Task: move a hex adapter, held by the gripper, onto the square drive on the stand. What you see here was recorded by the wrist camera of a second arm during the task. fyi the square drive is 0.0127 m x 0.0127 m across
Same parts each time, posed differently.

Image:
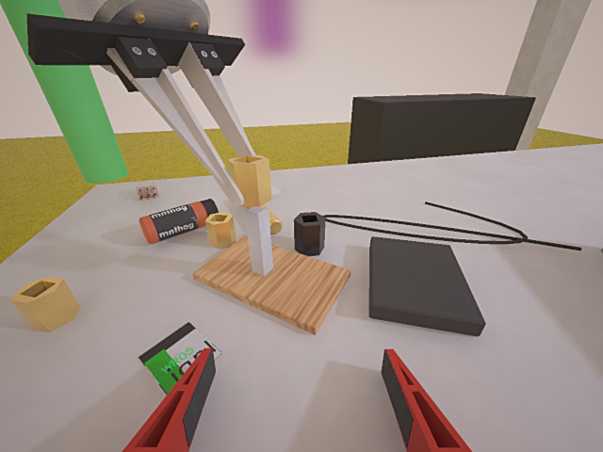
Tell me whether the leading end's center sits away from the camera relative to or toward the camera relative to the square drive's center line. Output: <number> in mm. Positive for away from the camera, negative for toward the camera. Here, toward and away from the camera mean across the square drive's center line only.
-5.4
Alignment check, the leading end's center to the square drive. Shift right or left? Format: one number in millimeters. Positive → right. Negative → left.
+1.7
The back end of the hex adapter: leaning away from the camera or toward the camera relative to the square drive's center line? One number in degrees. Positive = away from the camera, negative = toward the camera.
+3
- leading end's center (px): [252, 200]
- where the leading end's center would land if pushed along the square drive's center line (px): [254, 213]
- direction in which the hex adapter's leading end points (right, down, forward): [0.02, 0.89, 0.46]

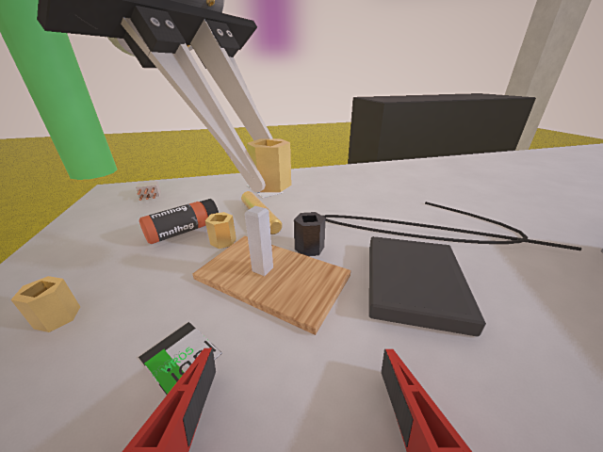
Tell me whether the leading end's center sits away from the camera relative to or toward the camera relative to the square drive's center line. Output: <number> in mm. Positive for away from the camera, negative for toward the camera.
-8.6
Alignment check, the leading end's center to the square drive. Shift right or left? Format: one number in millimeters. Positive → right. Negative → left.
-11.5
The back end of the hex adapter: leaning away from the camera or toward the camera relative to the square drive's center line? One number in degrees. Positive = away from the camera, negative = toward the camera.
0
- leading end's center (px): [271, 185]
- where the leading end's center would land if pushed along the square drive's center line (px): [273, 213]
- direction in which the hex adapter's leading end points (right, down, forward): [0.01, 0.86, 0.50]
